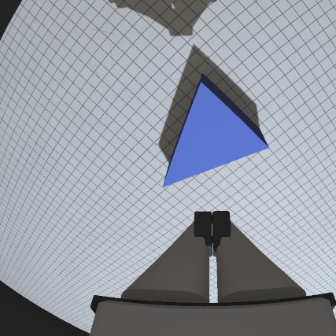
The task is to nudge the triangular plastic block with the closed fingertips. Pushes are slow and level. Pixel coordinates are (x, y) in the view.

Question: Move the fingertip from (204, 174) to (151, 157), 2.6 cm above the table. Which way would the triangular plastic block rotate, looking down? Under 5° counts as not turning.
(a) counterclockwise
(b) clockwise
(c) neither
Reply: b
